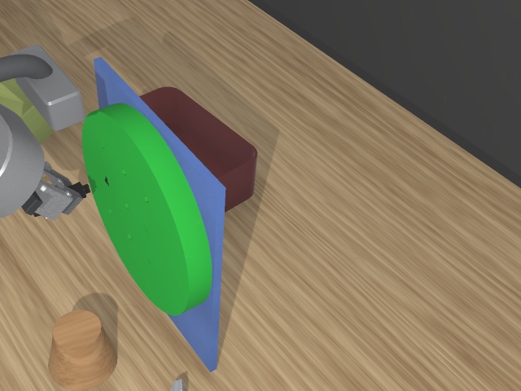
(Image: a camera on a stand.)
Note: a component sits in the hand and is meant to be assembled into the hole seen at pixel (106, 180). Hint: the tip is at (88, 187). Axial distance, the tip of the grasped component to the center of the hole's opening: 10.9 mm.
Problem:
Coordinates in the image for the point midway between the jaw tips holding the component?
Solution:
(68, 196)
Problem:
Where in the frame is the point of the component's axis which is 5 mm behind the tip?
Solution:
(82, 189)
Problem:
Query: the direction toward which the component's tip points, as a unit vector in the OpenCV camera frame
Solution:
[0.81, -0.36, 0.46]
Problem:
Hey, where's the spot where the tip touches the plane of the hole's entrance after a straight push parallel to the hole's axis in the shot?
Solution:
(101, 182)
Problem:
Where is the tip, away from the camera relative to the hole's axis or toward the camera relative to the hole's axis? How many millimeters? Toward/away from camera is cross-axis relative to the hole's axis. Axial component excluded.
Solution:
Unclear from this view: probably between 4 mm away and 16 mm away. I'd look again from closer, or from another side.
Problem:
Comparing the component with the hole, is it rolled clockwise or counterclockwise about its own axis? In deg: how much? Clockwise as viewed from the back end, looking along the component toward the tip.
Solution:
Hard to tell from this view: somewhere between 46° clockwise and 15° counterclockwise. I'd look again from closer, or from another side.
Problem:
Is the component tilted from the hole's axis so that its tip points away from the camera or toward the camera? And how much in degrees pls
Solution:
Unclear from this view: probably between 20° toward and 12° away. I'd look again from closer, or from another side.
